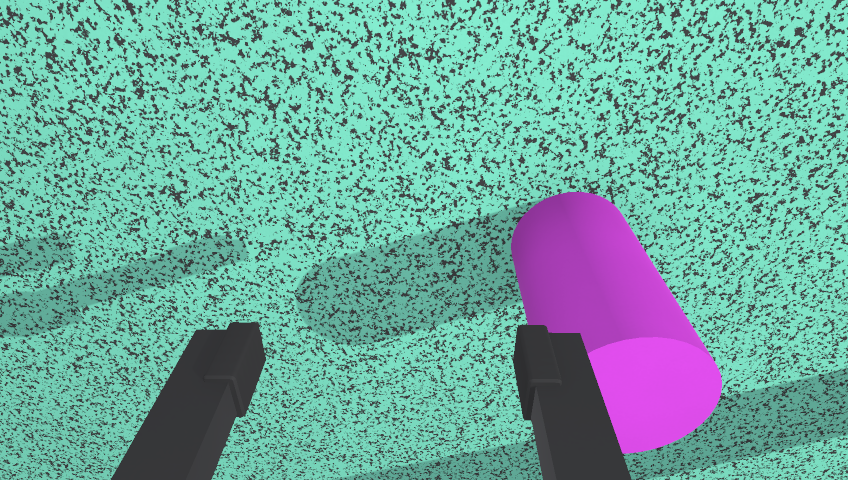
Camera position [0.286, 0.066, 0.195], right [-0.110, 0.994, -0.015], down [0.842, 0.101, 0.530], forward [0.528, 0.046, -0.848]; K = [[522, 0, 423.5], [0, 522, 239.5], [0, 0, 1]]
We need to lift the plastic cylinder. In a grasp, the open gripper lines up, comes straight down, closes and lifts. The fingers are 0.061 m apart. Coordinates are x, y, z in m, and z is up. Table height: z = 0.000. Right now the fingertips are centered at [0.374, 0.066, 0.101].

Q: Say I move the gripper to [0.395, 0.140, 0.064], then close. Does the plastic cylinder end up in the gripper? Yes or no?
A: Yes

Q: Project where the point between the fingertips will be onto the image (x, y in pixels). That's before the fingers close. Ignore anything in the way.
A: [616, 331]

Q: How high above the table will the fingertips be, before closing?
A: 0.064 m

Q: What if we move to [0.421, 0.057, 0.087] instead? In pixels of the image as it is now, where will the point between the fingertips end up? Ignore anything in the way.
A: [351, 417]

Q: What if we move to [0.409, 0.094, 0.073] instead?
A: [474, 371]

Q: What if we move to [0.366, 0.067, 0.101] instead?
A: [395, 316]

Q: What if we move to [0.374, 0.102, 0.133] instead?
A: [562, 476]

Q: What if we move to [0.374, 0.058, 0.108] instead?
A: [354, 359]

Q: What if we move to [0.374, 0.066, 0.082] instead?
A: [393, 295]

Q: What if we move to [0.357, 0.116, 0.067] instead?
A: [579, 230]
